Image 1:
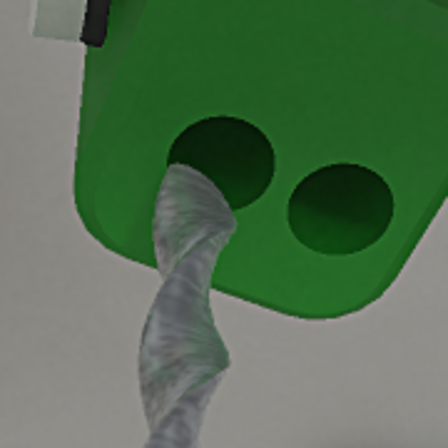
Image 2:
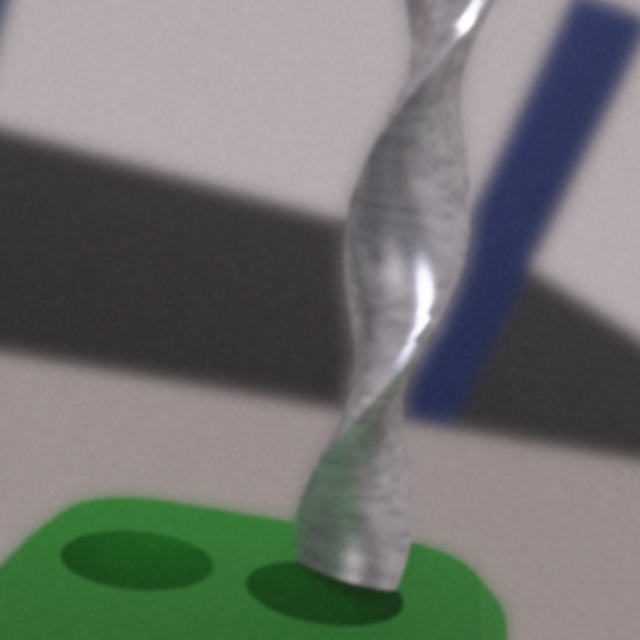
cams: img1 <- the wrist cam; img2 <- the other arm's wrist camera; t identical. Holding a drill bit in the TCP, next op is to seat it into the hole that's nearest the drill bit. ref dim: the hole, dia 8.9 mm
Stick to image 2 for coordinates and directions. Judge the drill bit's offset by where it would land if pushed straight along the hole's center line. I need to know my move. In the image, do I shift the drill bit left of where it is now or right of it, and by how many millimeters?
Left of it, 1.0 mm
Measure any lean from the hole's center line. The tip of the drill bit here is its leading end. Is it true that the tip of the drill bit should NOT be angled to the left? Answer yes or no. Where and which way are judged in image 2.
yes
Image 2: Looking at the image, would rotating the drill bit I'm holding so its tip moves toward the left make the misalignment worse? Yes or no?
Yes
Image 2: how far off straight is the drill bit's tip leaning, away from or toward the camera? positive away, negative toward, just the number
-4°
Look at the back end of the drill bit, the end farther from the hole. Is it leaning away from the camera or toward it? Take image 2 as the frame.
Away
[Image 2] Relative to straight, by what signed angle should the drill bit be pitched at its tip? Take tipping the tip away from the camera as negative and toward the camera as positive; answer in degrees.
-4°
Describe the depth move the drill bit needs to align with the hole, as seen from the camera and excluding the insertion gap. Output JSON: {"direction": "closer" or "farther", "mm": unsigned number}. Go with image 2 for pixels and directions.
{"direction": "closer", "mm": 2.8}
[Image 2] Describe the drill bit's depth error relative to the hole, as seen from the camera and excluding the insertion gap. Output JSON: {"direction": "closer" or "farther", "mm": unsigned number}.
{"direction": "farther", "mm": 2.8}
